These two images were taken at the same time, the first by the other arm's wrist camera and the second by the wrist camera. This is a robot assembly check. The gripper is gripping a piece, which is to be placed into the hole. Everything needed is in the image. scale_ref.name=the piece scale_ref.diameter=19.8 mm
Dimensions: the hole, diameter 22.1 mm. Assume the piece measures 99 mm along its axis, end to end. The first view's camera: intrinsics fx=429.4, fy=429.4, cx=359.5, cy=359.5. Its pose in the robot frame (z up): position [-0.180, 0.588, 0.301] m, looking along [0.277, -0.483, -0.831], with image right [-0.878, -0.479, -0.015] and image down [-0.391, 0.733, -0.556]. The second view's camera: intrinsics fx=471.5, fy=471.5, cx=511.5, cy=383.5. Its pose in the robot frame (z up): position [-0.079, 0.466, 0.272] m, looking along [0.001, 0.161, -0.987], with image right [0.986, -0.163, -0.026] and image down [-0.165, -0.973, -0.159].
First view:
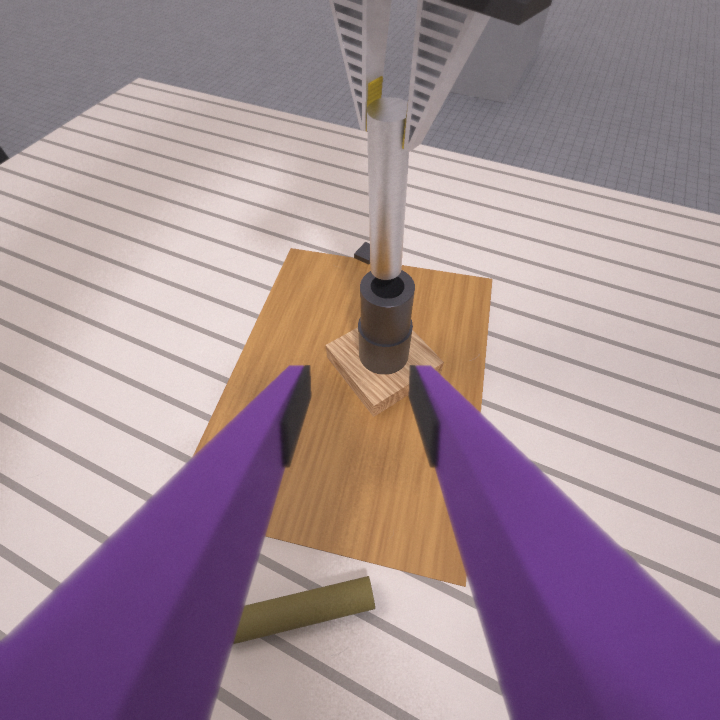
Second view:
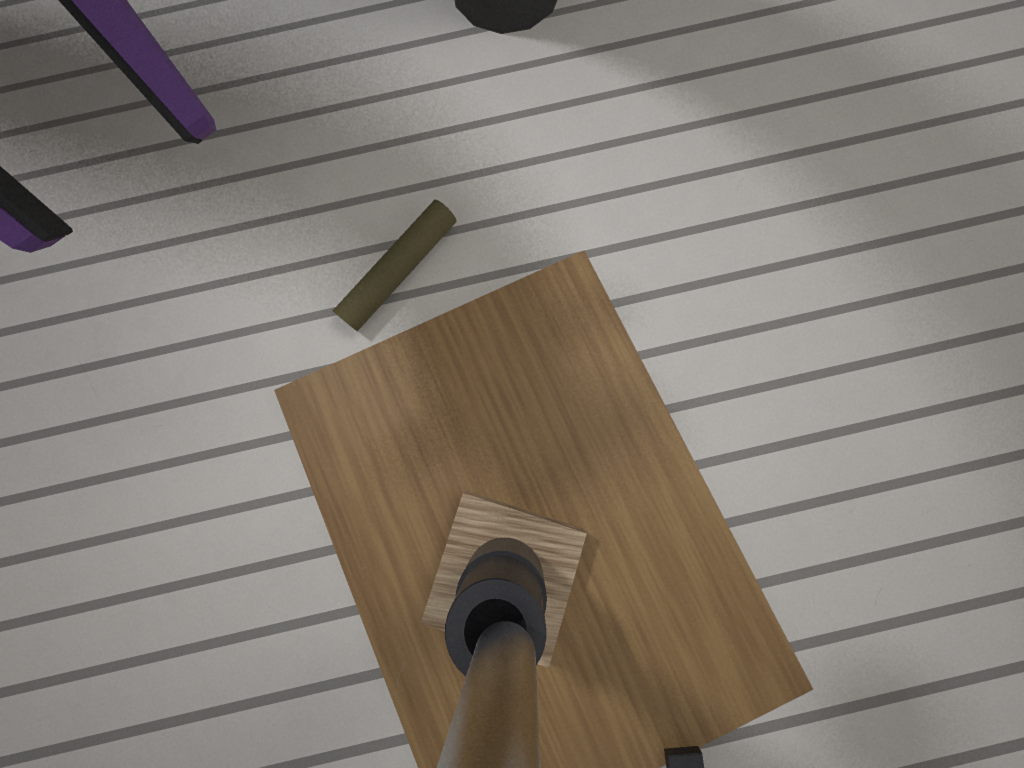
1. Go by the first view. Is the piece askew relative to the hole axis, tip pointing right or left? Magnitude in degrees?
right, 1°
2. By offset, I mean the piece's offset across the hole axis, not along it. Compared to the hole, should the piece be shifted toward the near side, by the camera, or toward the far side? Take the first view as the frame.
Toward the near side, 4.5 mm.
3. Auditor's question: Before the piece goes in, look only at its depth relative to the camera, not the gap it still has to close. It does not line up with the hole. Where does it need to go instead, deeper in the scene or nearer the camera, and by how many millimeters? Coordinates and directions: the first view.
Nearer the camera, 4.5 mm
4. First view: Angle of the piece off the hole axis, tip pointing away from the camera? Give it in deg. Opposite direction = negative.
2
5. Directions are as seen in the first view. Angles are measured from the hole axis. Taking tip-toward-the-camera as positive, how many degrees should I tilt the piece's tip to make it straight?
2 degrees
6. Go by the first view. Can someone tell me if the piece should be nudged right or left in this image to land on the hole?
It should be nudged right.
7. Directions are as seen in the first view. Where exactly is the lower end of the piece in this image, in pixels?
(385, 268)
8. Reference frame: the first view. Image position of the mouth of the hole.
(387, 285)
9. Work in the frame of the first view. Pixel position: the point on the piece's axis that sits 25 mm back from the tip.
(386, 238)
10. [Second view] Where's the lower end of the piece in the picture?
(505, 654)
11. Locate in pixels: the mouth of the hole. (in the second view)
(495, 632)
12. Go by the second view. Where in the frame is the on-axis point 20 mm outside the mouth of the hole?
(491, 655)
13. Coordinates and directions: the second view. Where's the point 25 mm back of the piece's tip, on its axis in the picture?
(500, 686)
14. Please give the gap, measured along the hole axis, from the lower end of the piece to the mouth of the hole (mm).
11.3 mm
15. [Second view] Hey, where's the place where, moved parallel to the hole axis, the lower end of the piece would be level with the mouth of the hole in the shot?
(506, 641)
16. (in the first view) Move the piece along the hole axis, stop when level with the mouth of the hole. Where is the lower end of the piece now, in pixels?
(385, 280)
